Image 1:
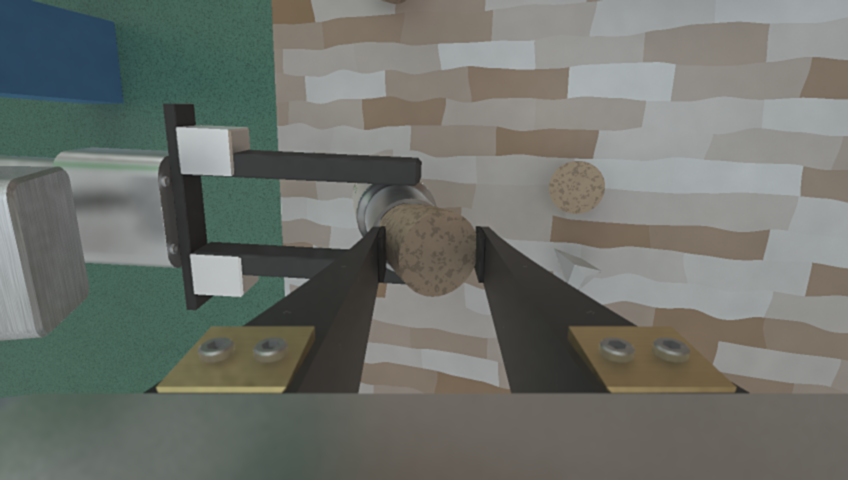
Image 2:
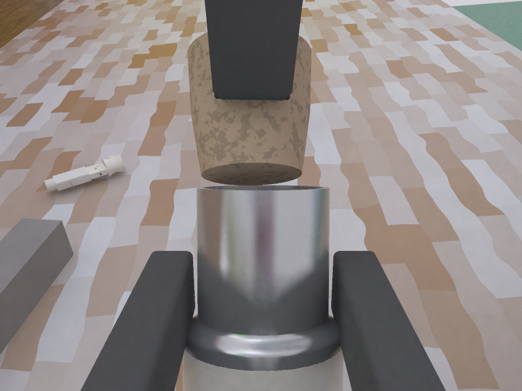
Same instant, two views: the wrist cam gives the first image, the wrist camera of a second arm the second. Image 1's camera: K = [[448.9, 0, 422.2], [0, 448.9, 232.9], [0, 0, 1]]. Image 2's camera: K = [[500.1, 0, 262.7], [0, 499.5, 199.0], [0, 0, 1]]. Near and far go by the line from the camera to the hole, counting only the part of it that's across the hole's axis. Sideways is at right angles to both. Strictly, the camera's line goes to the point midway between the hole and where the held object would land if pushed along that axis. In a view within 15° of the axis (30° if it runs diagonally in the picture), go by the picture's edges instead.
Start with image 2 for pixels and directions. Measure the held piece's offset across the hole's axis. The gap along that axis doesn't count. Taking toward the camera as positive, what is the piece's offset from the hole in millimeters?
2.6 mm
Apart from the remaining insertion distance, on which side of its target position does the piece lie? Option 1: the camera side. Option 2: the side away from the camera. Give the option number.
1
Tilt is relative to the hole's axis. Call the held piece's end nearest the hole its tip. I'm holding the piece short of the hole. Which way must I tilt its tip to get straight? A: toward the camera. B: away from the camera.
B
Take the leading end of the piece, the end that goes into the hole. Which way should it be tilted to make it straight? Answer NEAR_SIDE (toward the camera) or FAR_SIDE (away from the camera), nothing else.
FAR_SIDE
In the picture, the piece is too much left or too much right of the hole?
Too much left
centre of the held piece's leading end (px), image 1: (405,232)
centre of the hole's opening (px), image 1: (409,237)
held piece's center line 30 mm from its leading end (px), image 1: (436,252)
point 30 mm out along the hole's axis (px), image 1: (422,259)
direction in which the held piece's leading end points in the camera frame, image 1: [-0.43, -0.25, 0.87]
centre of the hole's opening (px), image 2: (263,187)
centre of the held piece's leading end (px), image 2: (251,175)
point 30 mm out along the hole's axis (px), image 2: (263,72)
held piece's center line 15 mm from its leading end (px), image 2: (250,120)
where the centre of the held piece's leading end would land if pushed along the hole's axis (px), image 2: (251,187)
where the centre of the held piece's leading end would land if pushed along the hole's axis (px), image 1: (404,230)
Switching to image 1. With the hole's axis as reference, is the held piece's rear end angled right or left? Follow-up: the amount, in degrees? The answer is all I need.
right, 13°
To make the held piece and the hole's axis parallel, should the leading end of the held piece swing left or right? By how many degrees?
right, 13°
